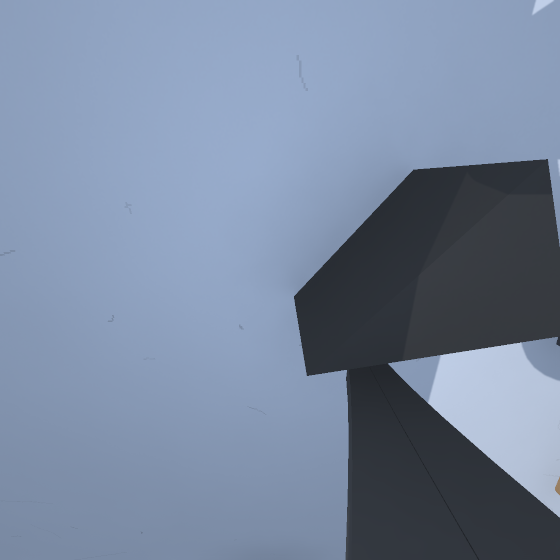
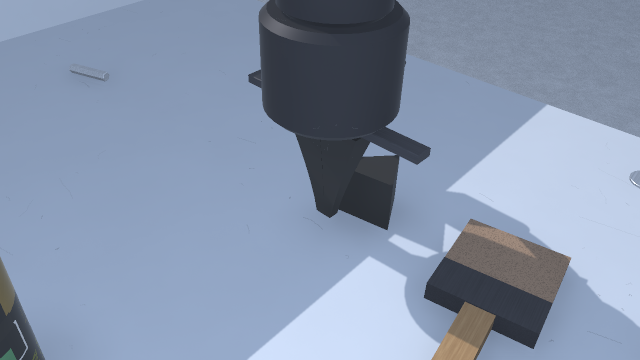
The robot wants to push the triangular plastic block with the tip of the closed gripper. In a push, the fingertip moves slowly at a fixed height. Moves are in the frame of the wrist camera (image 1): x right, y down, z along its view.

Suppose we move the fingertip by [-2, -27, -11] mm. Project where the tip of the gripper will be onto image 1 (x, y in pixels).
[369, 285]

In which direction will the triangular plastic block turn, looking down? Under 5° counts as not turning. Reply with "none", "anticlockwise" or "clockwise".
clockwise
